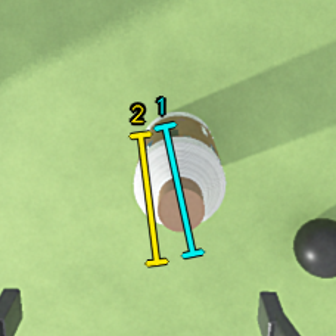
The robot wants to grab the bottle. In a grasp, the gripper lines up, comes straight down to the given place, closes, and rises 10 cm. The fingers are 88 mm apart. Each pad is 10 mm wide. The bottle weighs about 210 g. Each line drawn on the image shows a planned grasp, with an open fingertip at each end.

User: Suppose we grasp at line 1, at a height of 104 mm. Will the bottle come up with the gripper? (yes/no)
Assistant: yes
